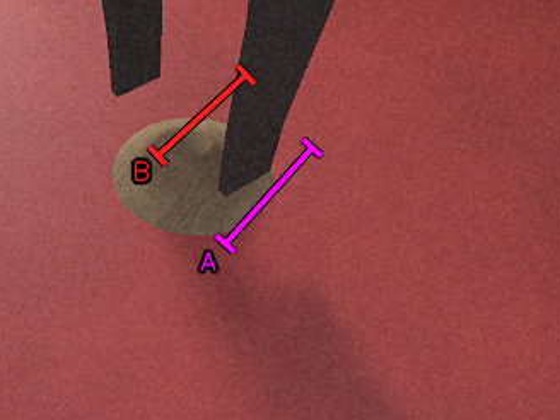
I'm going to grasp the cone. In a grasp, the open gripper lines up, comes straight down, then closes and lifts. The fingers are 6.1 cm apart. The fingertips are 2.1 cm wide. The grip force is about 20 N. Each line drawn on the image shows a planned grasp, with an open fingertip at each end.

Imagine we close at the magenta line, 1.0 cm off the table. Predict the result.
The fingers miss it, and close on air.
